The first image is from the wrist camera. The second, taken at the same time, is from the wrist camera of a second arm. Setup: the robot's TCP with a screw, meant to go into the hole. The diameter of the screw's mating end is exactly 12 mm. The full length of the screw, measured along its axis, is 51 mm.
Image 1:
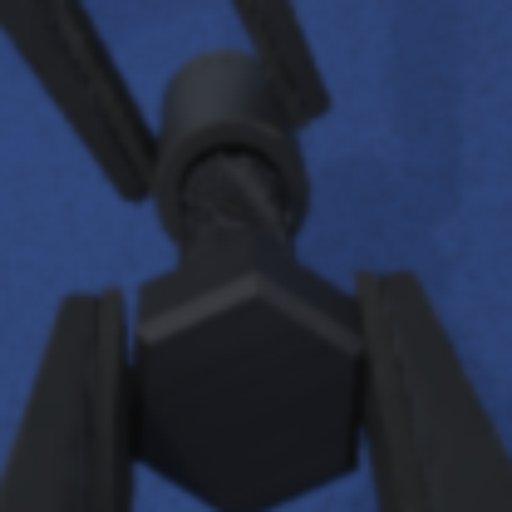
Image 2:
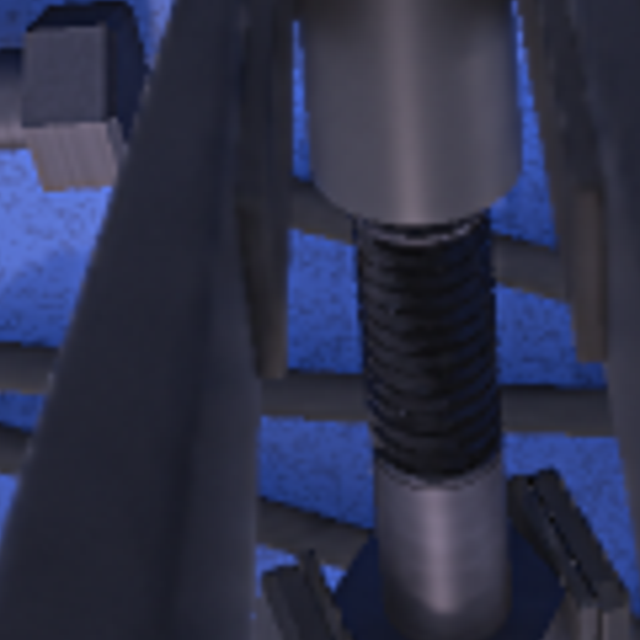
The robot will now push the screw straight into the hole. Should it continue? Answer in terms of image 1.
Yes. It's lined up and straight, so push it straight in.
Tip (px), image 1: (232, 203)
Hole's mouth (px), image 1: (232, 195)
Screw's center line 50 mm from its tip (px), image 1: (246, 399)
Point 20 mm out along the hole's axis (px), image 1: (236, 256)
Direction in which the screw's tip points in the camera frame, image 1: [0.02, -0.17, 0.99]
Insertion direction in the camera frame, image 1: [0.02, -0.17, 0.99]
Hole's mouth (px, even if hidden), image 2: (416, 162)
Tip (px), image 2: (418, 192)
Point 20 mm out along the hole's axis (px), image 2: (431, 368)
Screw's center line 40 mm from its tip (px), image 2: (446, 588)
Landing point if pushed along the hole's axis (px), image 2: (416, 162)
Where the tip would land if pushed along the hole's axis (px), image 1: (232, 195)
